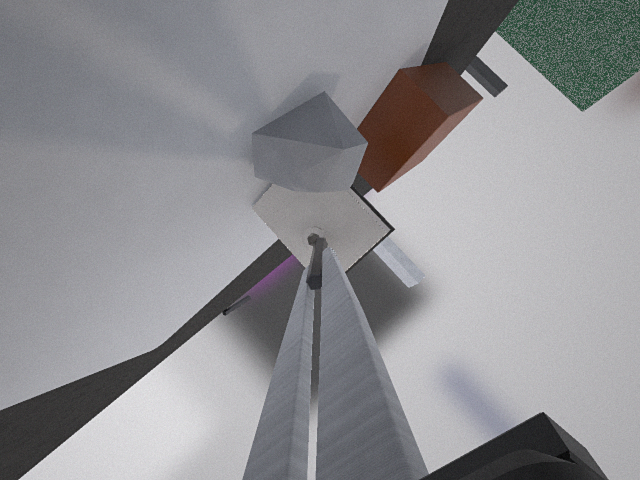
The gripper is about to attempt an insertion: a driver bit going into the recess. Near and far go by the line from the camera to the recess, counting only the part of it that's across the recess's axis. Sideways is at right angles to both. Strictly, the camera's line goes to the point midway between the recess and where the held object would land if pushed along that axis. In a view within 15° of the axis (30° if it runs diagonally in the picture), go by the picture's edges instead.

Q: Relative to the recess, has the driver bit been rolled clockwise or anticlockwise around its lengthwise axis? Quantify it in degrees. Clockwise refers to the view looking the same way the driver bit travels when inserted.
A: 15° anticlockwise
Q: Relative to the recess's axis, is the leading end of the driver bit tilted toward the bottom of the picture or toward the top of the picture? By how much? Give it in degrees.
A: 12° up
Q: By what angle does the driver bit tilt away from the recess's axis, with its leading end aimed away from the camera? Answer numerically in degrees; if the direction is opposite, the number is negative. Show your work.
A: Leading end at (320, 243)
50 mm back along its center line: (317, 270)
If it were straight, that would be at (289, 258)
The difference has a component of 17.9 px nearer to the camera
At about 1.89 px/mm, that's 17.9 / 1.89 = 9.5 mm
Its back end leans asin(9.5 / 50) = 11° that way, so its leading end points further from the camera
So: 11
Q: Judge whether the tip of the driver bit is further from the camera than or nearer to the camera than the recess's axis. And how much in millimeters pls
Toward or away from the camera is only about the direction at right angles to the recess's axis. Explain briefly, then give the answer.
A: Leading end at (320, 243), recess at (313, 239)
Gap along the axis ≈ 1.9 mm
Pushed straight in, it lands at (321, 242)
Its miss has a component of 6.0 px nearer to the camera
Scale that way ≈ 1.48 px/mm
Offset = 6.0 / 1.48 = 4.1 mm
So: 4.1 mm nearer
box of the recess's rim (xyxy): [307, 232, 320, 246]
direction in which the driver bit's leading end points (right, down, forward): [0.04, -0.28, 0.96]
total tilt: 17°
